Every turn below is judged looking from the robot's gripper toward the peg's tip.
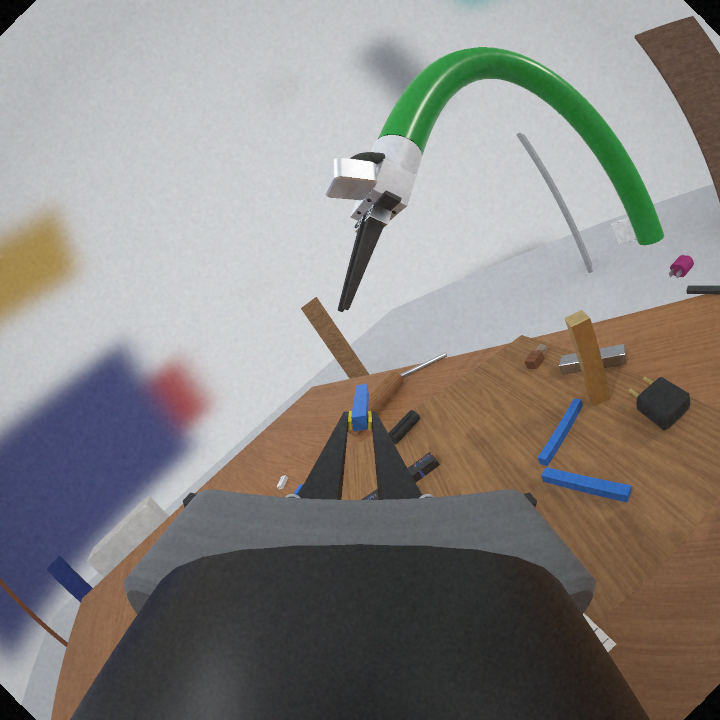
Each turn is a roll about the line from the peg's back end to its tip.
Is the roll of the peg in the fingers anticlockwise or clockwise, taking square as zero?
Anticlockwise
